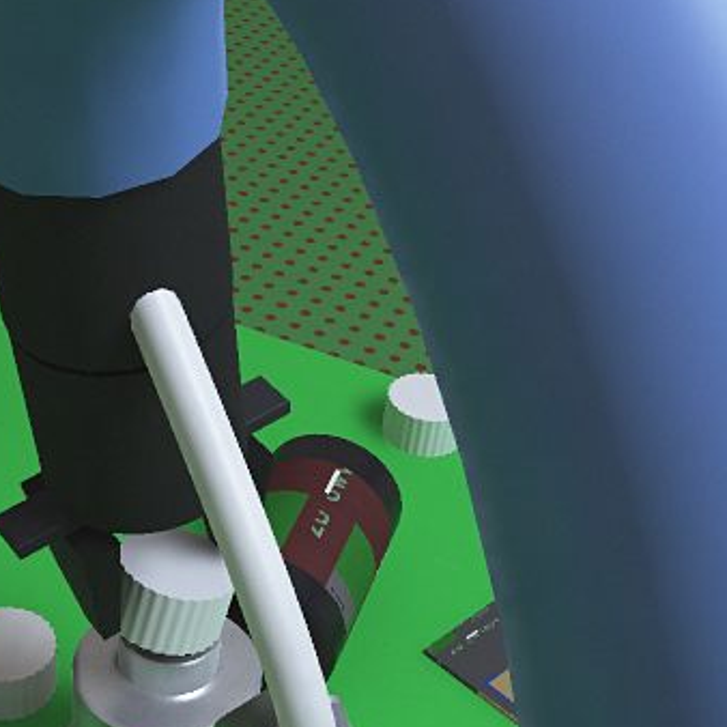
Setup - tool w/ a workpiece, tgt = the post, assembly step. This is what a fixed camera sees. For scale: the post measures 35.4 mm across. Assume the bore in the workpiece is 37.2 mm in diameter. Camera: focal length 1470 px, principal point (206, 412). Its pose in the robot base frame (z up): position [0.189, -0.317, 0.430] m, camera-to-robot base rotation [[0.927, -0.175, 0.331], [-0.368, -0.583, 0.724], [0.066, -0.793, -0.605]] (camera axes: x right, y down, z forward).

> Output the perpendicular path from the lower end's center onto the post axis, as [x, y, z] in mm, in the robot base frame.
[3.6, 0.7, 0.0]

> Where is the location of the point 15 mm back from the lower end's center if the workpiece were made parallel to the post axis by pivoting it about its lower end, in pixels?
(164, 583)

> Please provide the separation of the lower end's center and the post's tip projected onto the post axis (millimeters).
7.4

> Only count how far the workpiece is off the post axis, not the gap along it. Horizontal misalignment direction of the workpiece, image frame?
left

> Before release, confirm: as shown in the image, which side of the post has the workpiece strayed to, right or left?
Left

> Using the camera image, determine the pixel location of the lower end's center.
(162, 615)

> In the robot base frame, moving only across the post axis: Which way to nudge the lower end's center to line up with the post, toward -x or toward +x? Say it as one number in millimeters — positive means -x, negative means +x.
-3.6

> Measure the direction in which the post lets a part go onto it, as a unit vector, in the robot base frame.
[0.00, 0.00, -1.00]

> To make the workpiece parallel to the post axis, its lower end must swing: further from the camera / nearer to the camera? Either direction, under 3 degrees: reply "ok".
Further

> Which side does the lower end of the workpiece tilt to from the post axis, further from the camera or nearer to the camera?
Nearer

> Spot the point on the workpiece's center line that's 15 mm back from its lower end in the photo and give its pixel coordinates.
(172, 580)

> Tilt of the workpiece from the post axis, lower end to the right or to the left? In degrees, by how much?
10 degrees left

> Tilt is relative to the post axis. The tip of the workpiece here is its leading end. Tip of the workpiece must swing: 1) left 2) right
2

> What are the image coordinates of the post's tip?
(170, 627)

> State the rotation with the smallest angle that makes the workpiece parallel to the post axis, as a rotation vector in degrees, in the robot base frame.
[3, -13, 0]

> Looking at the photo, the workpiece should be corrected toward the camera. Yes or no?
No

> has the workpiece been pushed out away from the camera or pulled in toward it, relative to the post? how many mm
pulled in toward the camera, 2.1 mm

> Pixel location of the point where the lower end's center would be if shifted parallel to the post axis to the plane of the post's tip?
(161, 630)

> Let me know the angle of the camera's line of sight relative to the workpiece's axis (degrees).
54
